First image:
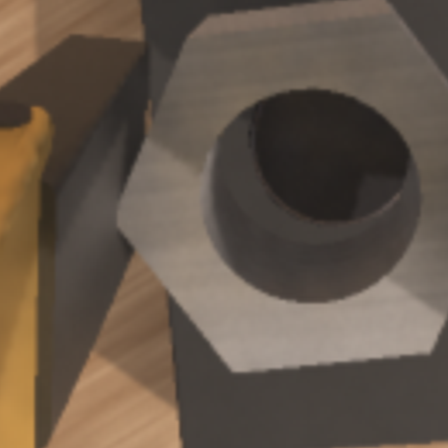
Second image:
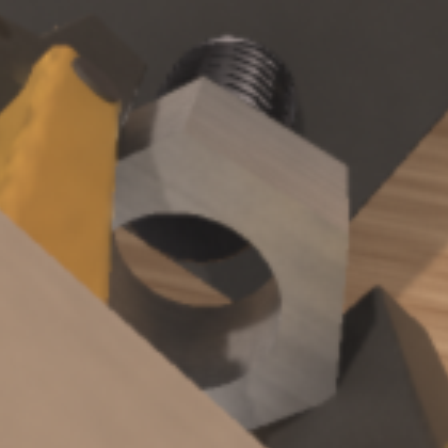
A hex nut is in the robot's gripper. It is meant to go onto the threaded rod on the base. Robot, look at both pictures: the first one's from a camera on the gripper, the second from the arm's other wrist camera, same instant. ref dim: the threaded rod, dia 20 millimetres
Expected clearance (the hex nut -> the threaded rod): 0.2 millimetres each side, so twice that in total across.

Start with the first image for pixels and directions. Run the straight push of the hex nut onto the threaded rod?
Not yet. Tilt the hex nut's back end 5° toward the top of the picture, pivoting on its leading end. Shift the hex nut 2 mm right. Then push it straight on.

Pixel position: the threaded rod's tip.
(335, 142)

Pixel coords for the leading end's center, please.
(314, 152)

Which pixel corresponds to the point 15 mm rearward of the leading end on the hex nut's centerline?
(310, 191)

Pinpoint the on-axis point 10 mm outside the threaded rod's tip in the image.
(336, 157)

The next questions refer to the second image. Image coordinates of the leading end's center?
(199, 228)

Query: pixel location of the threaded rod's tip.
(191, 196)

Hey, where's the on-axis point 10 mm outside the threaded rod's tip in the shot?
(175, 238)

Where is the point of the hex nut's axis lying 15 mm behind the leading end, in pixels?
(182, 294)

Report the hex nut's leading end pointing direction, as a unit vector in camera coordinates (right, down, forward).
[0.14, -0.35, 0.93]

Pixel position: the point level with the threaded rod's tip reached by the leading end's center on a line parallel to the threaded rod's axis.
(207, 206)

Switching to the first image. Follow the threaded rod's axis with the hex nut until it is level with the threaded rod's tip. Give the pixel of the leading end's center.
(315, 144)
